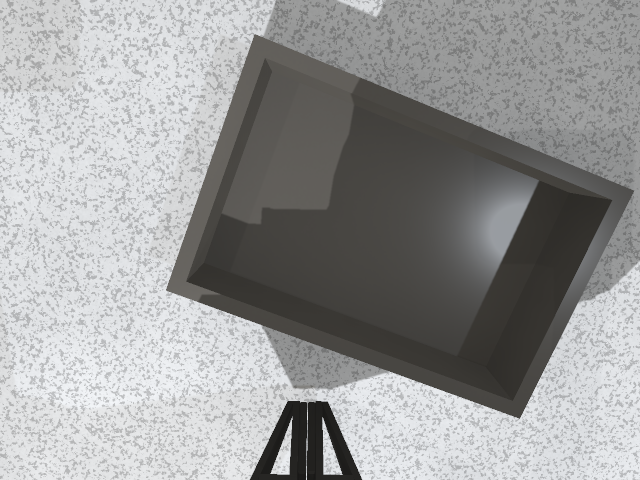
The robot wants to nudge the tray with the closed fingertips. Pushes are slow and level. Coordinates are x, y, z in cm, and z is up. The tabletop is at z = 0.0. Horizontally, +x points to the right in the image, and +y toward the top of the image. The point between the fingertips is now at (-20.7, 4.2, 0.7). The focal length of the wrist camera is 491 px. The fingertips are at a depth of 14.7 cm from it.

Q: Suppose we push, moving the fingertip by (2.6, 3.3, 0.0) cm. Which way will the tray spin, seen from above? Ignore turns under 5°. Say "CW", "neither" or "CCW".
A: CCW

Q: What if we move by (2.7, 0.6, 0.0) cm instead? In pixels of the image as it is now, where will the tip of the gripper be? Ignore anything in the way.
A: (399, 387)
